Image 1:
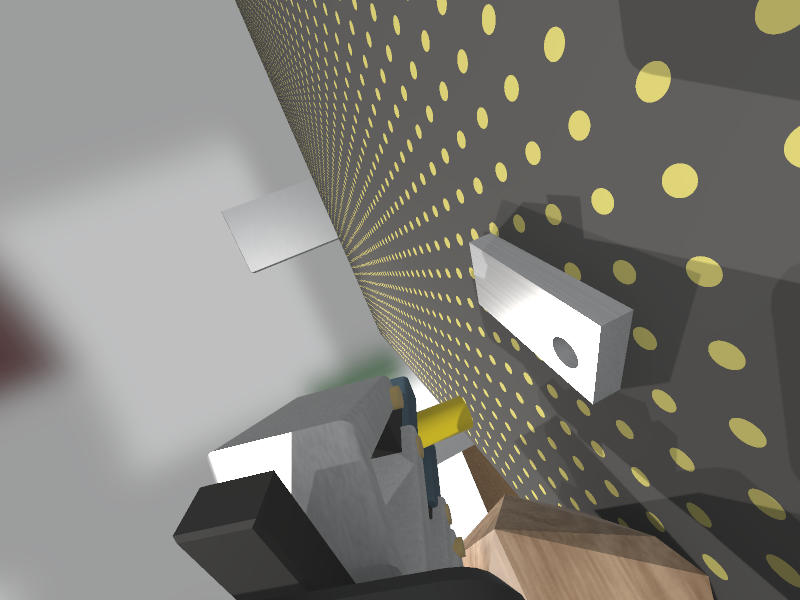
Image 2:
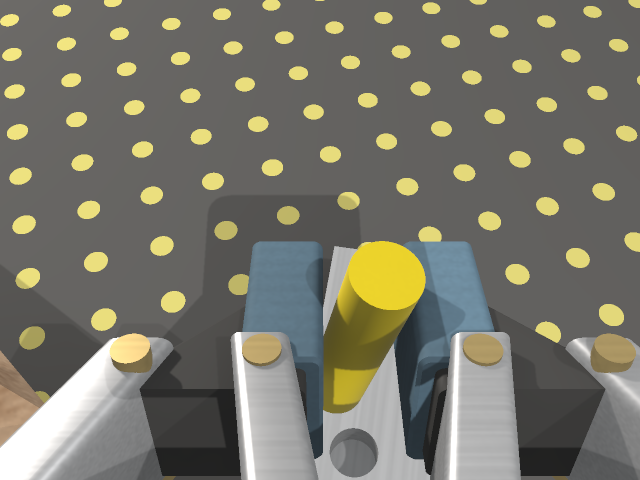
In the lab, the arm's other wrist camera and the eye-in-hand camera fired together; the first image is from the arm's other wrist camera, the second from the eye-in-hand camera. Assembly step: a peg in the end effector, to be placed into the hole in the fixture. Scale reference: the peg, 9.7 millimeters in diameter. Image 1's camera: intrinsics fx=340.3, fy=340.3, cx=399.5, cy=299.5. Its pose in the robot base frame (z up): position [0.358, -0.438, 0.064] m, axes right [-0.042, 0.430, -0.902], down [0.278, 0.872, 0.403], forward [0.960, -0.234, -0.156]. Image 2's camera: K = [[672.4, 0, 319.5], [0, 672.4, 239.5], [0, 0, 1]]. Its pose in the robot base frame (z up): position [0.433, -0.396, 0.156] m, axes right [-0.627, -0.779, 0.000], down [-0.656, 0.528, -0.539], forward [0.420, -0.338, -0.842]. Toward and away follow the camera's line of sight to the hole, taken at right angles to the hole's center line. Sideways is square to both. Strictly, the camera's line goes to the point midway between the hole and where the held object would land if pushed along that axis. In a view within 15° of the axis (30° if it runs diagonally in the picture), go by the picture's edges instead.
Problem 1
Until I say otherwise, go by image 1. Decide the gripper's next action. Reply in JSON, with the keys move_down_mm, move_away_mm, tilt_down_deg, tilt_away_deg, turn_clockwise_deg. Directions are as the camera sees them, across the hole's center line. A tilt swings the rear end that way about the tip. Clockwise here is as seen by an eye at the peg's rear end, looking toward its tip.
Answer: {"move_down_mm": -1.8, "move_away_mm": -4.6, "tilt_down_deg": 5, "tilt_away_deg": 6, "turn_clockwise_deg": 0}
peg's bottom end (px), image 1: (464, 412)
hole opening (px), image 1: (564, 352)
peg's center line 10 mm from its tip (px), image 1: (433, 424)
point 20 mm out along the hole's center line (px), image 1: (508, 381)
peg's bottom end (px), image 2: (335, 386)
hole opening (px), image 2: (353, 452)
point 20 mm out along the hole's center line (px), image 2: (358, 423)
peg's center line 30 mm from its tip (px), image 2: (370, 309)
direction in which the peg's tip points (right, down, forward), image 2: [-0.14, 0.53, 0.84]
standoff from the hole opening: 35 mm
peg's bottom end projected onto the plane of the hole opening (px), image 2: (332, 443)
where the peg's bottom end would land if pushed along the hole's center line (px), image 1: (561, 361)
